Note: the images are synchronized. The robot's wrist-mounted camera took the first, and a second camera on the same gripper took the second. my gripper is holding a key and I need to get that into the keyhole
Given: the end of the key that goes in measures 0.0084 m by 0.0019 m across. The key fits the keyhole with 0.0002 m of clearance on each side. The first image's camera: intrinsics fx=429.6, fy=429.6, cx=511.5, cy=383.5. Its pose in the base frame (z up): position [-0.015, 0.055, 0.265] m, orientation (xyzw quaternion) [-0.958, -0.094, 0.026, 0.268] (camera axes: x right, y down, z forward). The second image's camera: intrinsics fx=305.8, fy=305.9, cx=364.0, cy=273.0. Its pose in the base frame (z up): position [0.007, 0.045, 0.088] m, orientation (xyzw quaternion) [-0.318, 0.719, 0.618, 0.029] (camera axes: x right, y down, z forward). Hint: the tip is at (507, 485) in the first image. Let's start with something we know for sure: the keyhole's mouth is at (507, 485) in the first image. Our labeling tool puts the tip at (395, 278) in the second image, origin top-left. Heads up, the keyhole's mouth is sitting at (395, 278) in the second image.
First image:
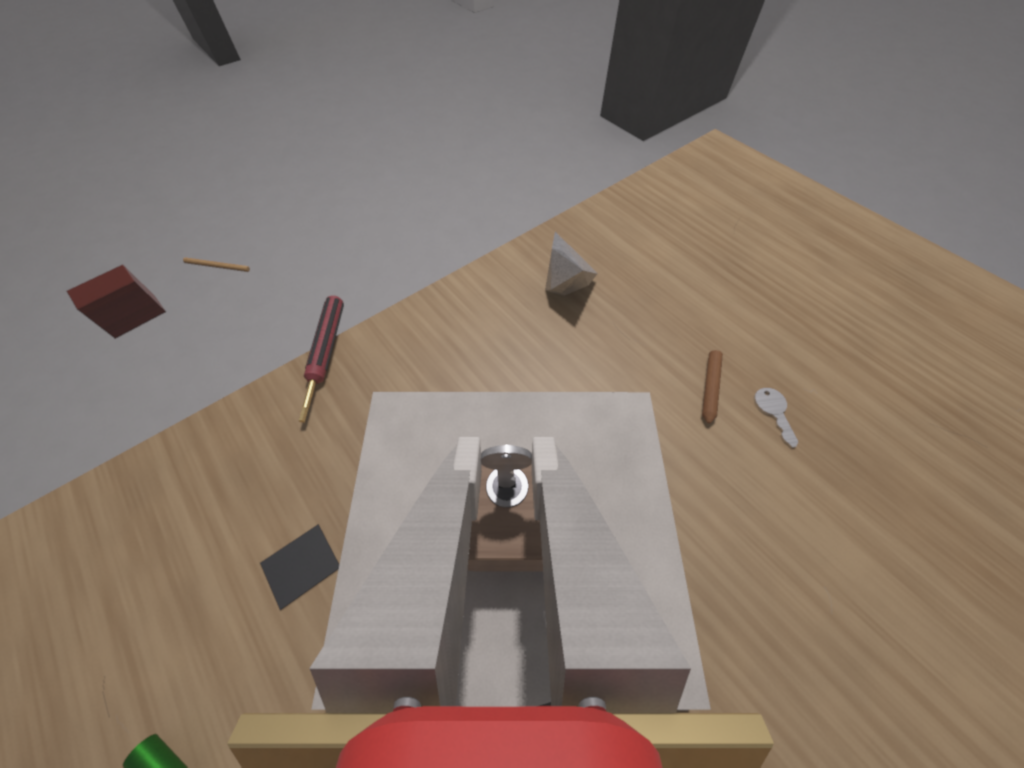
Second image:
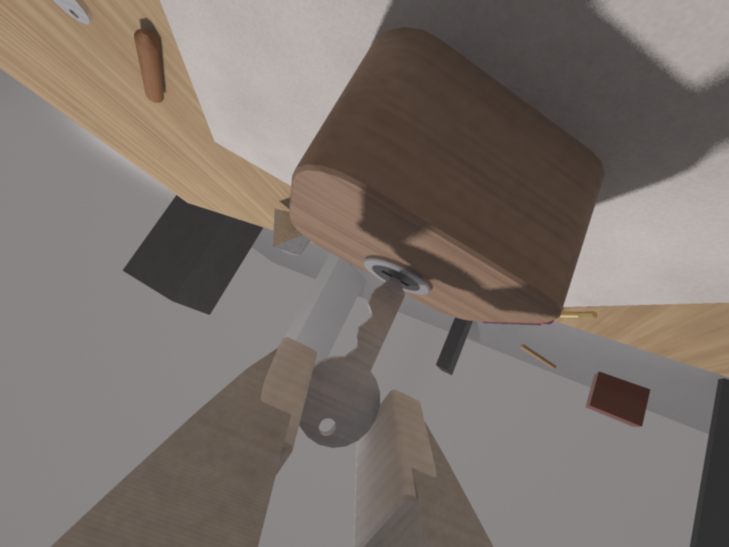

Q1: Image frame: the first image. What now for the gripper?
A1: It's lined up and straight, so slide it straight in.
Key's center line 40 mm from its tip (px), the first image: (506, 453)
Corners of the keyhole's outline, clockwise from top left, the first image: (497, 483), (516, 483), (516, 488), (497, 488)
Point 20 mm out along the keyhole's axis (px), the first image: (506, 471)
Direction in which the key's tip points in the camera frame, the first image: [0.00, 0.52, 0.85]
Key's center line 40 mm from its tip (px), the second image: (328, 421)
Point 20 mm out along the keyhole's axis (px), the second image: (363, 345)
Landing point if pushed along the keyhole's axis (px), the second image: (395, 278)
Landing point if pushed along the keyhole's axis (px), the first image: (507, 485)
